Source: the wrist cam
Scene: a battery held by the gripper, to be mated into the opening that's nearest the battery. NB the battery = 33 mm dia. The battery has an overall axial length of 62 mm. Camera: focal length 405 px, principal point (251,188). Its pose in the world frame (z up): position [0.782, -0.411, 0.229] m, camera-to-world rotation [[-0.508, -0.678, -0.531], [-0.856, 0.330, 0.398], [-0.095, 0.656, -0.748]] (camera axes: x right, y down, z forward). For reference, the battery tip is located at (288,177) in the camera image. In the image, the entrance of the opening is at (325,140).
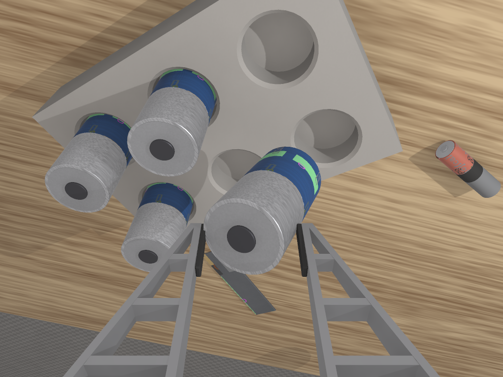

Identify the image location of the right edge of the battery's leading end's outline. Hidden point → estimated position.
(321,180)
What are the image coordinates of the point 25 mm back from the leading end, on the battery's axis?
(272,198)
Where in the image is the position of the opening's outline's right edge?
(358,139)
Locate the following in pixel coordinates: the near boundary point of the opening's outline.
(326,112)
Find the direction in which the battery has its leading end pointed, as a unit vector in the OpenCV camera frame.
[0.37, -0.40, 0.84]
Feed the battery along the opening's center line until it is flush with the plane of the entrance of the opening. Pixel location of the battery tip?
(290,139)
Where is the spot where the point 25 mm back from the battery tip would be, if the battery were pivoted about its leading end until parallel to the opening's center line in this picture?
(287,212)
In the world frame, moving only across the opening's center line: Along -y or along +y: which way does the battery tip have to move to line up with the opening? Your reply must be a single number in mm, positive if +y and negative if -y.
-17.6
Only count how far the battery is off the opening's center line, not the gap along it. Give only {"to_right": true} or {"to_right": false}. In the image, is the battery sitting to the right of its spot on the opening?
{"to_right": false}
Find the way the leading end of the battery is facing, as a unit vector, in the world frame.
[-0.36, -0.11, -0.93]
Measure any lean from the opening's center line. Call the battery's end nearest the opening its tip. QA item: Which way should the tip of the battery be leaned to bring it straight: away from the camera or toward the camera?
The tip should be leaned 17° toward the camera.
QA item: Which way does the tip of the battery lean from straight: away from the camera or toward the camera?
The tip leans 17° away from the camera.
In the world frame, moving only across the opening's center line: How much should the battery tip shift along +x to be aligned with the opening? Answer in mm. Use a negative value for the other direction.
-9.2
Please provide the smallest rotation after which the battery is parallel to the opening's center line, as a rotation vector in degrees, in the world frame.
[7, -21, 0]
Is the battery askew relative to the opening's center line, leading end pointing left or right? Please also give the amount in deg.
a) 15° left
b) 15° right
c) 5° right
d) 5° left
b
